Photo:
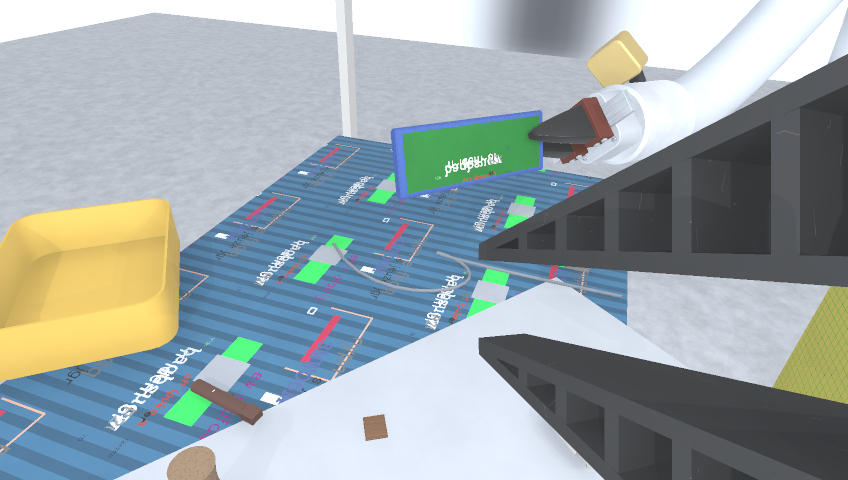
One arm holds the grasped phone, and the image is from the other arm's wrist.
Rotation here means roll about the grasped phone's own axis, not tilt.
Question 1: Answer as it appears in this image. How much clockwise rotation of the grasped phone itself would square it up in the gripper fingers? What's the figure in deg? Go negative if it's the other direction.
-31
